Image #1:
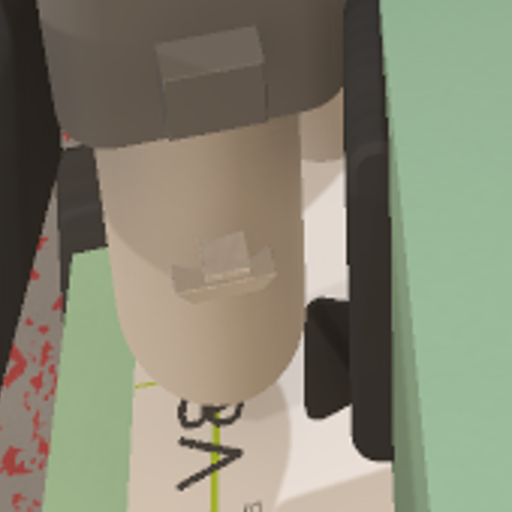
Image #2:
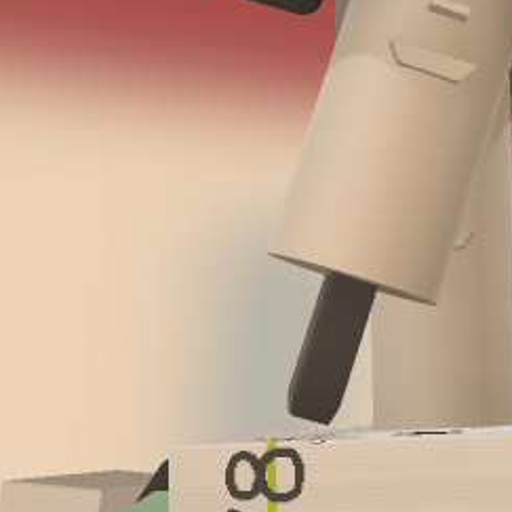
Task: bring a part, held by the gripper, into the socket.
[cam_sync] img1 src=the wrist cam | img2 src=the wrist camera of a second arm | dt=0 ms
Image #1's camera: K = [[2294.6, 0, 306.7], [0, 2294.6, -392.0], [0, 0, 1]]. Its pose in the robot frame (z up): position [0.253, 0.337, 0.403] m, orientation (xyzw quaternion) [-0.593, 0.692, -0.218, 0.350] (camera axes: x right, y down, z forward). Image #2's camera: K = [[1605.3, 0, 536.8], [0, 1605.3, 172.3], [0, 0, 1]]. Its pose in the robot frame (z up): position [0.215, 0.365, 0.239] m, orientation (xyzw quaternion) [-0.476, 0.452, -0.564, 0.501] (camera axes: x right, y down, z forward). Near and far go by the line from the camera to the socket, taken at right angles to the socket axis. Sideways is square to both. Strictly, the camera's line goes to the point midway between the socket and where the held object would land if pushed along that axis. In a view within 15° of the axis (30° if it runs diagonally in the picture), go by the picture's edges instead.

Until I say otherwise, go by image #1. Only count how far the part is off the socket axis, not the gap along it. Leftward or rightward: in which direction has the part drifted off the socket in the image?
Leftward
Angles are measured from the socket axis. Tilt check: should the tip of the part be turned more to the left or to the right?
right
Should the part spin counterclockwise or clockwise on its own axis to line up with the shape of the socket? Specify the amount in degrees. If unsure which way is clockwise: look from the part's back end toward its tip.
12 degrees clockwise
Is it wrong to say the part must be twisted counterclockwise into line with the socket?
Yes
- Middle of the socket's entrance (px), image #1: (337, 354)
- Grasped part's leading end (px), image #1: (217, 372)
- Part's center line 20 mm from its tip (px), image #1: (205, 237)
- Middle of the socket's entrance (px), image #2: (427, 433)
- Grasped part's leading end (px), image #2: (307, 418)
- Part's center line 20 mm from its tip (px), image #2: (380, 189)
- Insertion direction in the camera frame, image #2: [0.03, 0.99, -0.14]
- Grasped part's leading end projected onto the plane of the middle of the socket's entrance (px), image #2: (308, 437)
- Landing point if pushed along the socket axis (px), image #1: (224, 382)
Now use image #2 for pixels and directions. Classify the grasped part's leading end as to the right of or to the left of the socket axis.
Left
